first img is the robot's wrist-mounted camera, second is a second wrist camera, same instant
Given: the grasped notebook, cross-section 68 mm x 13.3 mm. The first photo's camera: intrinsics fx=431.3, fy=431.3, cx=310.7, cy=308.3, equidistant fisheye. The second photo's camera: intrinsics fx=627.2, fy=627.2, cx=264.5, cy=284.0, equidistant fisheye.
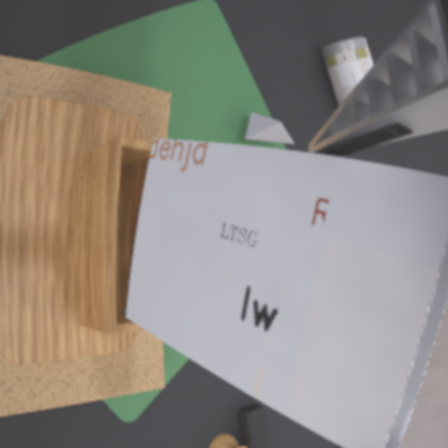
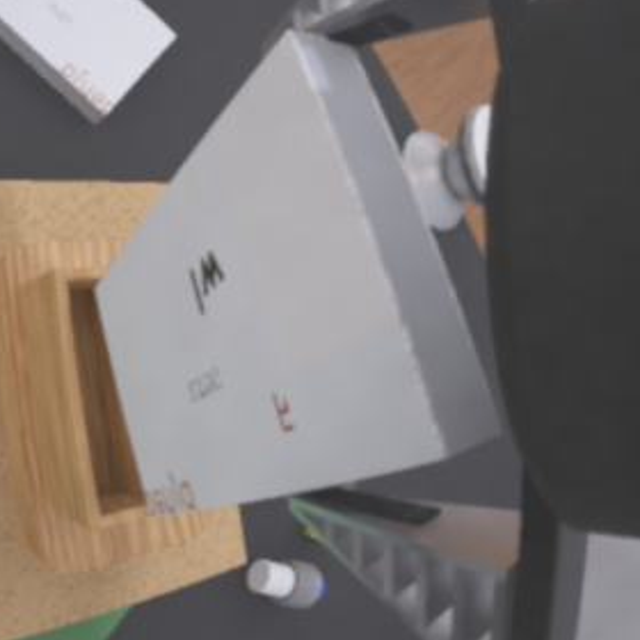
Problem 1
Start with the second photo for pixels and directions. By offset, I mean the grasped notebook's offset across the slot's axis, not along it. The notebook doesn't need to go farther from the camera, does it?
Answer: No, it doesn't.
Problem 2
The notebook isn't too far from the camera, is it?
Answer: Yes, it is.
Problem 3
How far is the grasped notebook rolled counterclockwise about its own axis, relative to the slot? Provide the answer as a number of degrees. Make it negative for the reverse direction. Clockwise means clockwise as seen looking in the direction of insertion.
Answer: 0
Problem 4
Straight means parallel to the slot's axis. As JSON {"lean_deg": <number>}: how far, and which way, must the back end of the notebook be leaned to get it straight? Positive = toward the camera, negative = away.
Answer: {"lean_deg": -8}
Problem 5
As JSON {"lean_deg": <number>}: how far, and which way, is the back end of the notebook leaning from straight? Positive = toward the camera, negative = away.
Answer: {"lean_deg": 8}
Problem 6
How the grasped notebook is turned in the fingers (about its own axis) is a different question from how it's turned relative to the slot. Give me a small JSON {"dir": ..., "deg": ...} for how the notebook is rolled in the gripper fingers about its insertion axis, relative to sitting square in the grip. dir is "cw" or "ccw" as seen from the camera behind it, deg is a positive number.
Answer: {"dir": "ccw", "deg": 2}
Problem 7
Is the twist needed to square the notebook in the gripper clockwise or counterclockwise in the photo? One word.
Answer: clockwise
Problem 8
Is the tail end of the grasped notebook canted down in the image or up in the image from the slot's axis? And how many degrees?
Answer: Up, 14°
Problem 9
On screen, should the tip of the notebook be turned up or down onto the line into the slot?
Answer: up
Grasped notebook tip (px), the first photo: (151,230)
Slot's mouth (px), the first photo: (137,234)
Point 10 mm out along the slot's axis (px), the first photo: (149,232)
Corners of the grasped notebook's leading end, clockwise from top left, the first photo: (153,138), (181,144), (153,314), (125,317)
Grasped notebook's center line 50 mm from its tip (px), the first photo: (242,262)
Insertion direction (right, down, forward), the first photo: [-0.77, -0.06, 0.64]
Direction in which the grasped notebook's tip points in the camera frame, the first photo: [-0.79, -0.31, 0.52]
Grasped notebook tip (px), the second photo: (142,396)
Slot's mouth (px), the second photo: (109,396)
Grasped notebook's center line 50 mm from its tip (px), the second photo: (215,344)
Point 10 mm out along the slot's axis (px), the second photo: (123,397)
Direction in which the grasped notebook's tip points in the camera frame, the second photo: [-0.49, 0.38, 0.79]
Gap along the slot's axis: 17 mm
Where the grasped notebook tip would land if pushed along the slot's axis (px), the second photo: (117,395)
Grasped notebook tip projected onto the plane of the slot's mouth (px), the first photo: (132,233)
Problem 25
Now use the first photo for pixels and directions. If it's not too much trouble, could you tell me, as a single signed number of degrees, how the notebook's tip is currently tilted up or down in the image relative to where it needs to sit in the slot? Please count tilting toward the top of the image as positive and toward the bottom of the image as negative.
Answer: +16°
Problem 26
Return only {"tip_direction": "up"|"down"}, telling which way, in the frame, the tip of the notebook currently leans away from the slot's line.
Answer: {"tip_direction": "up"}
